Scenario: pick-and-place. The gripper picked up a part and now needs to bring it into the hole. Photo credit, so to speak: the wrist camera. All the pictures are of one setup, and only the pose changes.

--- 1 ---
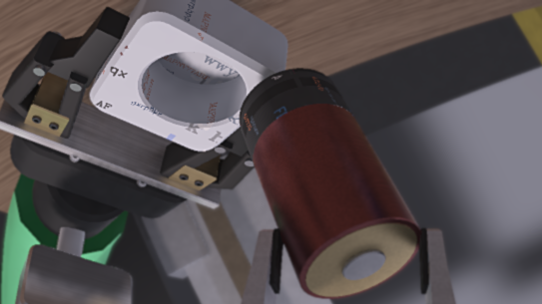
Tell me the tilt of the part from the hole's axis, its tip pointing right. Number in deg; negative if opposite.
-18

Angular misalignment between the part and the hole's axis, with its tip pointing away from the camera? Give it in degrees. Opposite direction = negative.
14

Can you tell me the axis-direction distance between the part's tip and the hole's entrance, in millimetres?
6.7

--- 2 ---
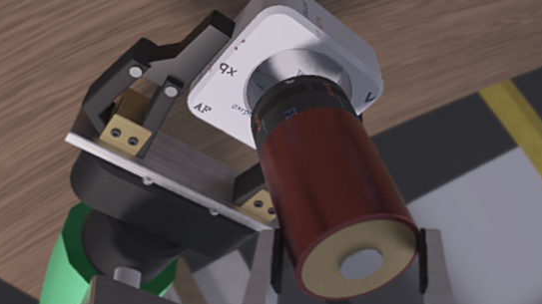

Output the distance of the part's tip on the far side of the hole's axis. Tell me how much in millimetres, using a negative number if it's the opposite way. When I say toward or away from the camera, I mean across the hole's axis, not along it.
-0.3

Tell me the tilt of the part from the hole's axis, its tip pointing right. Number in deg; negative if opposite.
-12

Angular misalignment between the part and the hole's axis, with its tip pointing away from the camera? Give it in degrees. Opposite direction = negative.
1

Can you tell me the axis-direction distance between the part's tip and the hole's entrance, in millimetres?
13.1

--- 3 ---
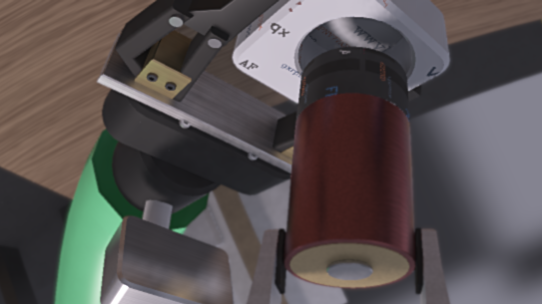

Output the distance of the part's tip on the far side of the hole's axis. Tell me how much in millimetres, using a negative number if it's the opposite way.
3.1

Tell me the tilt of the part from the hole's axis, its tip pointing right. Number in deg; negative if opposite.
0

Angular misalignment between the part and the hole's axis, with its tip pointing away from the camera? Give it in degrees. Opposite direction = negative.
0

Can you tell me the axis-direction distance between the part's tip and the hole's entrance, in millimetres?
6.8

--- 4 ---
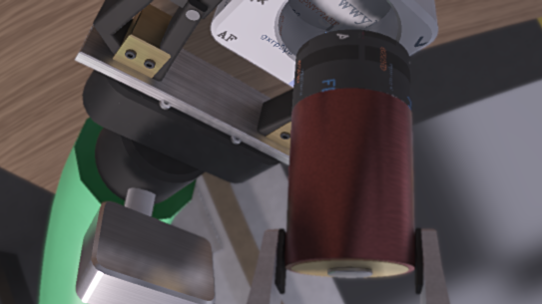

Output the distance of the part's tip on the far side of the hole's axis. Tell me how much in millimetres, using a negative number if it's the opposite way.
3.1

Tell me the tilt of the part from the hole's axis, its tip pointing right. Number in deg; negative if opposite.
-1

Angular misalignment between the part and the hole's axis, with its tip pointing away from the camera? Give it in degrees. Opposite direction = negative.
-14

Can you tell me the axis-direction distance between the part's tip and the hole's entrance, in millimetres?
9.7

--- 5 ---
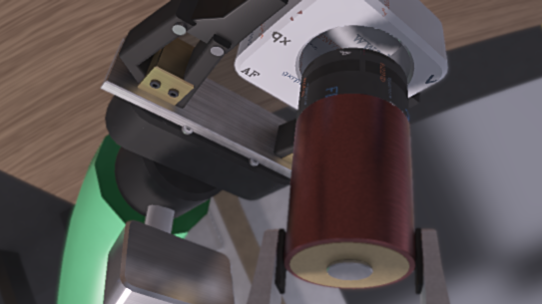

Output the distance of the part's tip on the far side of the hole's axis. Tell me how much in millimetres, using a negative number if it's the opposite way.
0.0

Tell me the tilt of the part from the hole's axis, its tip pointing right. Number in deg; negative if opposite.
0

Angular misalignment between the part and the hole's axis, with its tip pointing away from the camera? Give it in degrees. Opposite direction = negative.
0

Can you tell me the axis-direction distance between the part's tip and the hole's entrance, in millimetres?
6.9

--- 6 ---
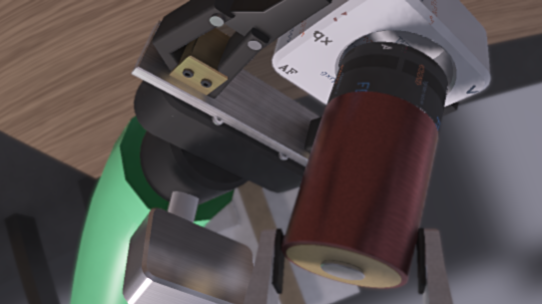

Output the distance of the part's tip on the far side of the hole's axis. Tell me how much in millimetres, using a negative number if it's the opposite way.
-2.9

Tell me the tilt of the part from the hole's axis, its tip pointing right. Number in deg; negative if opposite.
9

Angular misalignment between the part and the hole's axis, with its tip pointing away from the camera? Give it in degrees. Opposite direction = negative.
-4

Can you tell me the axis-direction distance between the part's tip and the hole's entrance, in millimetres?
4.2

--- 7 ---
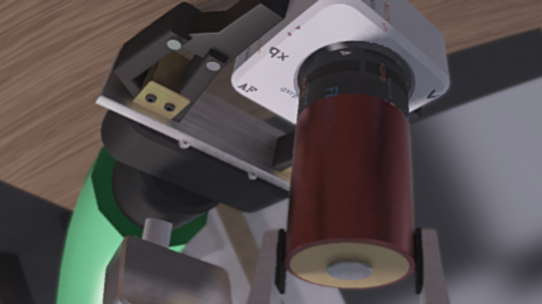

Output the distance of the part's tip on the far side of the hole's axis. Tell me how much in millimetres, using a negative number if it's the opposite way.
-0.2

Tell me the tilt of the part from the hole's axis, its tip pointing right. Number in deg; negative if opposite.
0

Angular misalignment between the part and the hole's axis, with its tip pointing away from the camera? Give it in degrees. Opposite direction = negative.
0

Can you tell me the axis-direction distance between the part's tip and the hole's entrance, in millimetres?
0.2

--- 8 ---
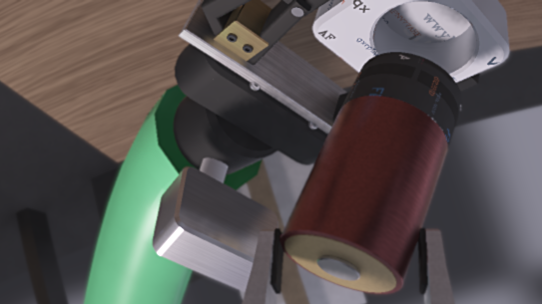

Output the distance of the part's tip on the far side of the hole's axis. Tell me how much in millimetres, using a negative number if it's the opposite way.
-3.0

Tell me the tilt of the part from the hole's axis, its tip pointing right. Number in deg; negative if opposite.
12

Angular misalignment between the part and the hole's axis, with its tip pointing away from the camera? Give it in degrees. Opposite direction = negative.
0

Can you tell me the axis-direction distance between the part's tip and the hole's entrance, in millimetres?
26.4
